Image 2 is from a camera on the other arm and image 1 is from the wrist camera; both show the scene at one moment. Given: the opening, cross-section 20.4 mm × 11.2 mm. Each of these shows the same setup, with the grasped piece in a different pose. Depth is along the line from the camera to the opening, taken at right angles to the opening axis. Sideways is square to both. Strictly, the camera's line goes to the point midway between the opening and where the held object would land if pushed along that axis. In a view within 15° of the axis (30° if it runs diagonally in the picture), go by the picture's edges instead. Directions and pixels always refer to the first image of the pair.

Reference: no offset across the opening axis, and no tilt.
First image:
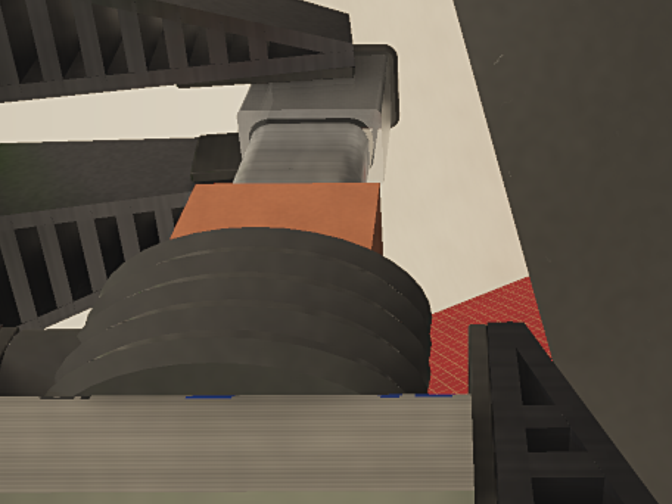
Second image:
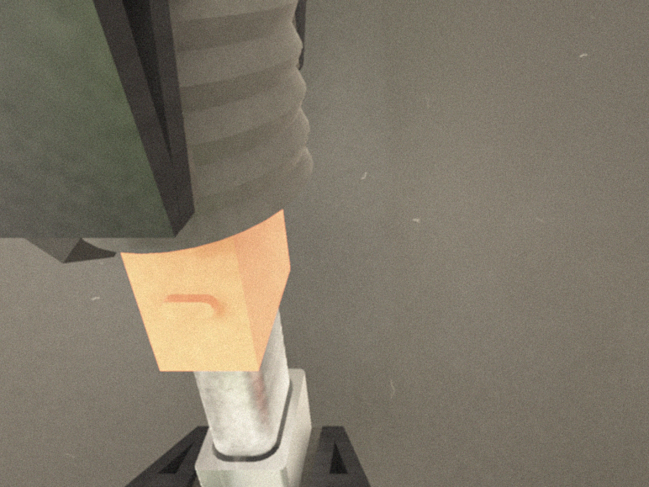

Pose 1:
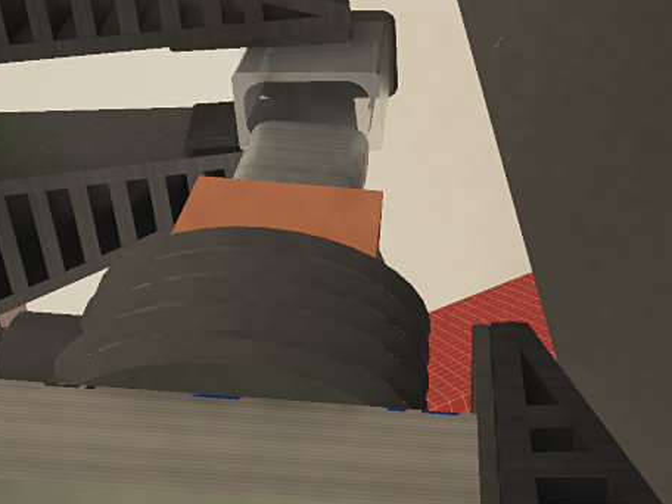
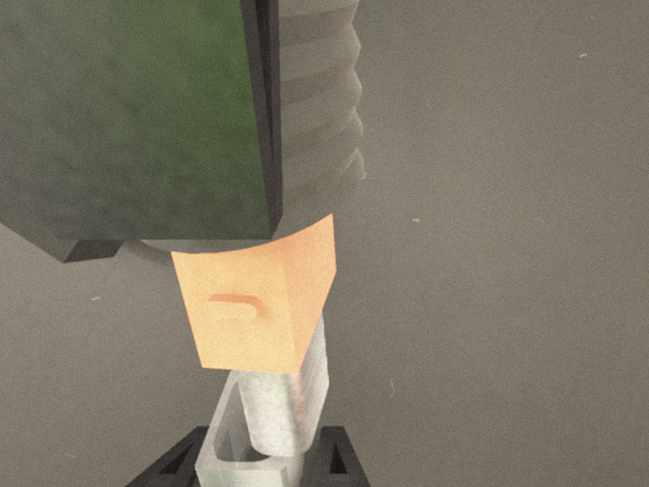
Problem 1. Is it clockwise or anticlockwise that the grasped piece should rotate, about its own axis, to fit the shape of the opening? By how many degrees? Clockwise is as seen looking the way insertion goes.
6° anticlockwise
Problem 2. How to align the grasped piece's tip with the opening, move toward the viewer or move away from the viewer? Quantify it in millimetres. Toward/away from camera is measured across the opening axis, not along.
6 mm toward
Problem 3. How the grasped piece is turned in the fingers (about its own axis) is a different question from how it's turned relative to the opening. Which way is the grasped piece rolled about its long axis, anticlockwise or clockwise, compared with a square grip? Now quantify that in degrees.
6° clockwise
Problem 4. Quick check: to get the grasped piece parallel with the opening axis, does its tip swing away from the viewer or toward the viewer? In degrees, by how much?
0°
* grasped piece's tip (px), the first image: x=310, y=149

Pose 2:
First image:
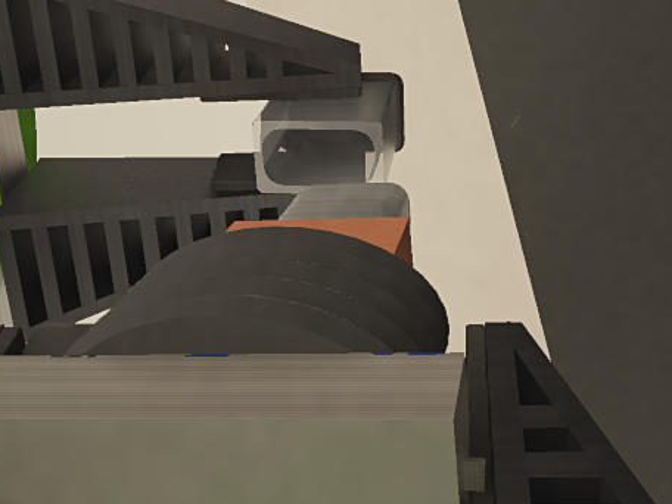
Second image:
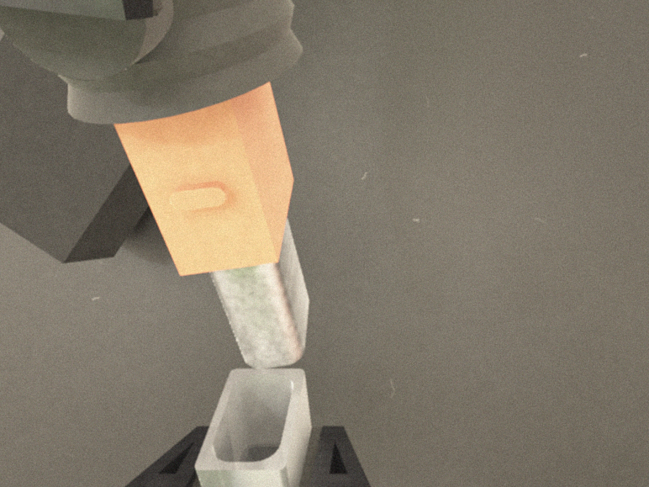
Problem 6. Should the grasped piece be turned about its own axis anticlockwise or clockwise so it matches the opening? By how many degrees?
4° clockwise
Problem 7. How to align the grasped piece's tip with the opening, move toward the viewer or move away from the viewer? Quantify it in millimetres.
1 mm toward
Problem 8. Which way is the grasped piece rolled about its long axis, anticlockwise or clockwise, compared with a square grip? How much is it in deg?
3° anticlockwise
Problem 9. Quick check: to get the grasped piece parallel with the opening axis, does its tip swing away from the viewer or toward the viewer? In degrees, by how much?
5° toward
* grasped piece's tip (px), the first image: x=354, y=210
